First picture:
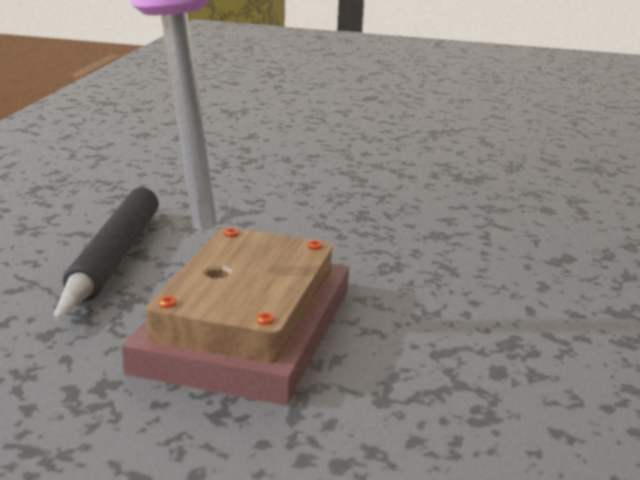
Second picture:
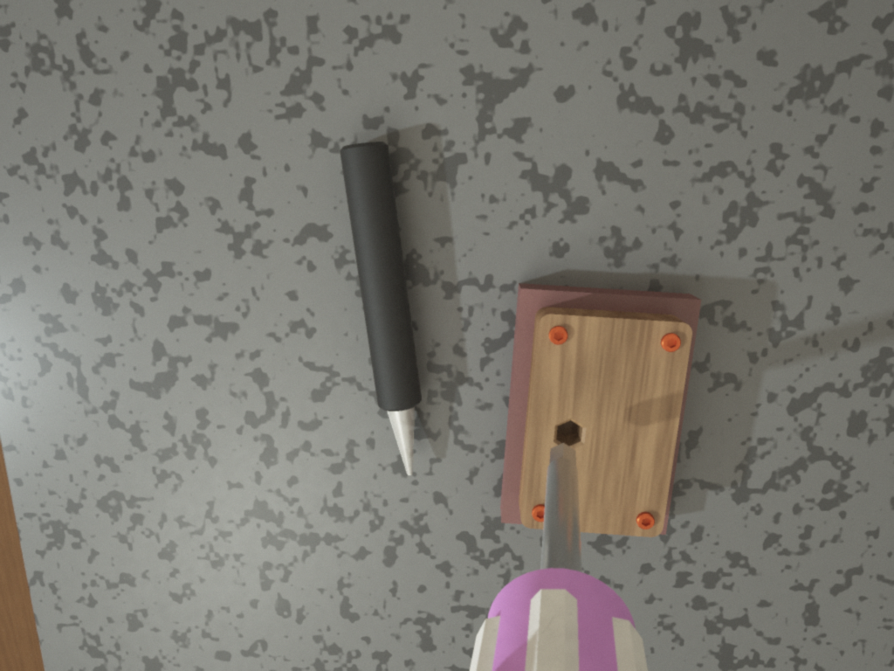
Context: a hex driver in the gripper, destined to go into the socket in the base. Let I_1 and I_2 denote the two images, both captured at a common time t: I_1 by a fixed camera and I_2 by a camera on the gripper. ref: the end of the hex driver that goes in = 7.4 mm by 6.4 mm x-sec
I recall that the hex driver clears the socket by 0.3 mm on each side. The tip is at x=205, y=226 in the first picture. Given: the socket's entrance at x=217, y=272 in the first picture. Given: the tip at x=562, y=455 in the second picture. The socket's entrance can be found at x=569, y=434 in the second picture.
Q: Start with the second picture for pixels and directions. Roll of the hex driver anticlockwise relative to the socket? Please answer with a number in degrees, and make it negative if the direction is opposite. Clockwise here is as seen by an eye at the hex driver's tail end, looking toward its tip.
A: 2
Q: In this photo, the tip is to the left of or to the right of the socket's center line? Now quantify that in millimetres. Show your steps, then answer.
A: Tip at x=562, y=455, socket at x=569, y=434
Gap along the axis ≈ 14.9 mm
Pushed straight in, it lands at x=555, y=433
Its miss has a component of 12.8 px to the left
Scale that way ≈ 3.61 px/mm
Offset = 12.8 / 3.61 = 3.5 mm
Answer: 3.5 mm left
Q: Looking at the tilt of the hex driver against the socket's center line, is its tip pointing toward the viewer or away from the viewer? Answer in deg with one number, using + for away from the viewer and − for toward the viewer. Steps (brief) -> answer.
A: Tip at x=562, y=455
50 mm back along its center line: x=561, y=566
If it were straight, that would be at x=597, y=570
The difference has a component of 12.3 px toward the viewer
At about 4.93 px/mm, that's 12.3 / 4.93 = 2.5 mm
Its tail end leans asin(2.5 / 50) = 3° that way, so its tip points away from the viewer
Answer: 3
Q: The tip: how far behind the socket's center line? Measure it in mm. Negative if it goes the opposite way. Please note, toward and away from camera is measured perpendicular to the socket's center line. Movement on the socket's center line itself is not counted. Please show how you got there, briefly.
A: The second picture: tip at x=562, y=455, socket at x=569, y=434
The first picture: tip at x=205, y=226, socket at x=217, y=272
Let g be the gap along the axis, d the offset away from the second picture's camera, and s the offset to the right in the second picture
s ≈ -3.5 mm
In the second picture it looks 4.4 mm out along the axis: 0.4 g + 0.92 d + 0.02 s = 4.4
In the first picture it looks 14.0 mm out along the axis: 0.89 g - 0.45 d + 0.01 s = 14.0
Solving: g = 14.9 mm, d = -1.6 mm
Answer: -1.6
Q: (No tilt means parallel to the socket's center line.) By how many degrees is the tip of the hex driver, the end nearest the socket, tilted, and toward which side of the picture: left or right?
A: 7° to the right
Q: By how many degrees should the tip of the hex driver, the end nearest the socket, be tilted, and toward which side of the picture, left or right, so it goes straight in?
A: 7° to the left
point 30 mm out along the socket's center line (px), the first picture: x=216, y=182
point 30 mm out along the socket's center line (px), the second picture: x=587, y=484
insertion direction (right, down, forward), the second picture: [0.04, -0.24, 0.97]
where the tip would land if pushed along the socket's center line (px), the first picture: x=206, y=269
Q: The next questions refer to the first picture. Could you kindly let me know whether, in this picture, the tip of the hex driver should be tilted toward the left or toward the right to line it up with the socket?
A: The tip should be tilted toward the left.
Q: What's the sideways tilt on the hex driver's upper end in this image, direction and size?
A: Left, 7°
